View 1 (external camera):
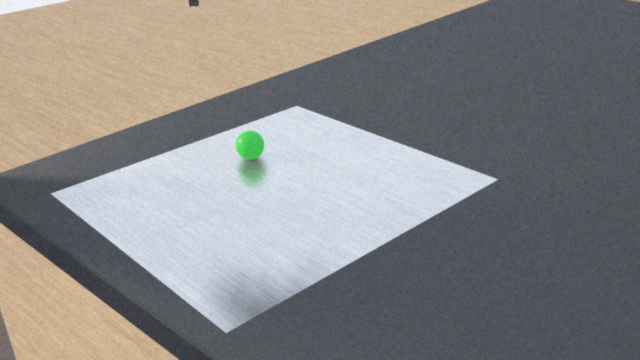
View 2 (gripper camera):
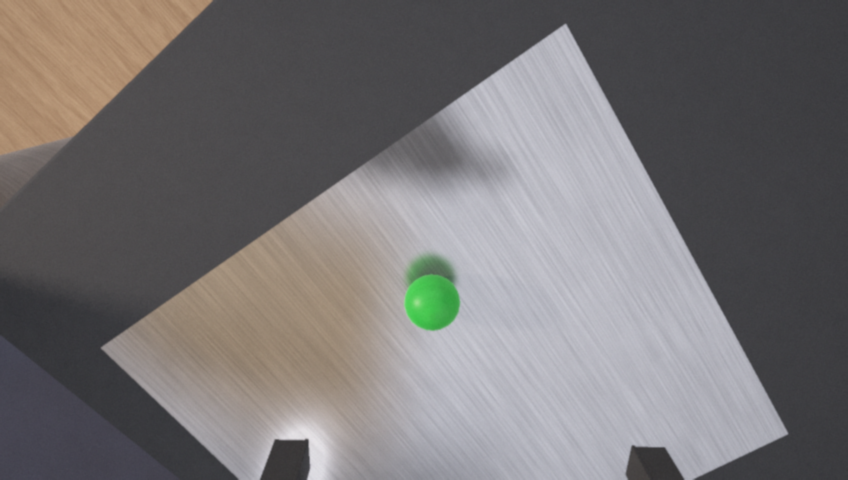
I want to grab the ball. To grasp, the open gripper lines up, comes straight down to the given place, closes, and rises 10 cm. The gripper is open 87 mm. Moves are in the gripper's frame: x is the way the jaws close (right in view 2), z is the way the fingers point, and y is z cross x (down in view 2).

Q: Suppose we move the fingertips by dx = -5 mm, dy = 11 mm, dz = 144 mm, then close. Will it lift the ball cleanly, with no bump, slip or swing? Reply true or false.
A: false

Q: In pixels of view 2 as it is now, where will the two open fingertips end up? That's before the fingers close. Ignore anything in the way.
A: [355, 271] and [516, 275]
